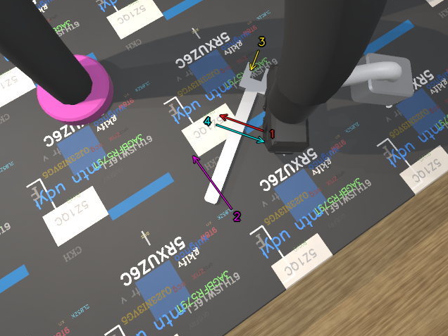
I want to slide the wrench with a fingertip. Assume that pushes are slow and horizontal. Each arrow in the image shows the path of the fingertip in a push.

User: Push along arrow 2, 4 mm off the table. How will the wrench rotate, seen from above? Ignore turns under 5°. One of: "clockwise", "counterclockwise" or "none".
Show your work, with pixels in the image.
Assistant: The push goes from (231, 208) to (193, 156).
In the image, it goes mostly up.
The center of mass is at (238, 125).
The push's line passes left of the center of mass.
Pushing up, left of the center of mass, turns it clockwise.
Answer: clockwise
